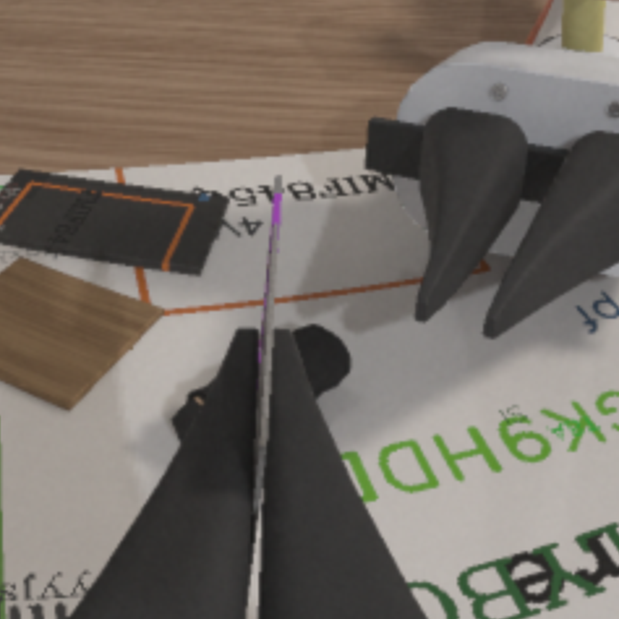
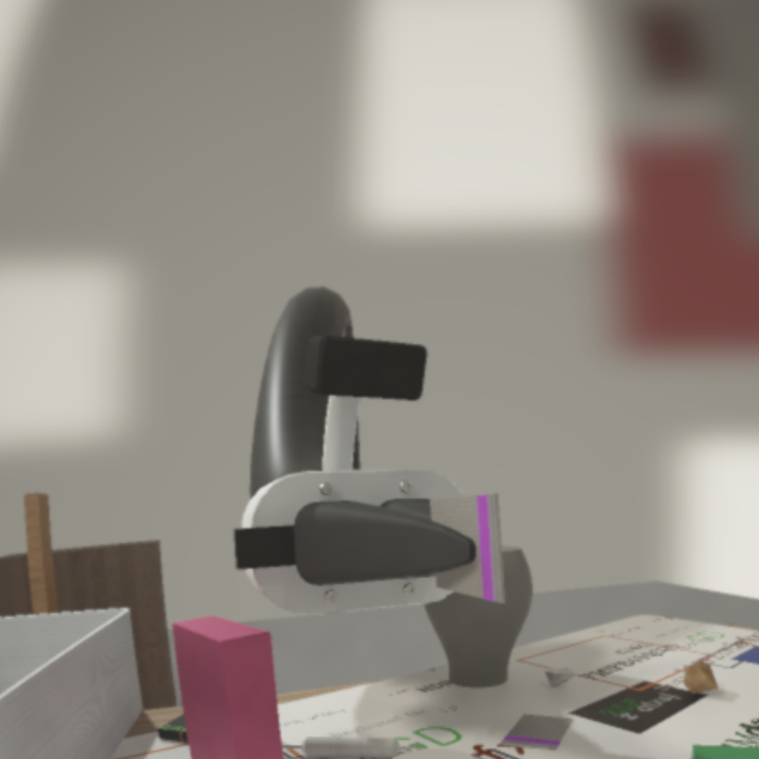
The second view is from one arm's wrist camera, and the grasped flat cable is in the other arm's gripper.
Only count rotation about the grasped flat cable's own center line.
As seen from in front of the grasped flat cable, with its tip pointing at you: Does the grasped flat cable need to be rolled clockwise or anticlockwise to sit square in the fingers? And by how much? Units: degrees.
clockwise, 2°
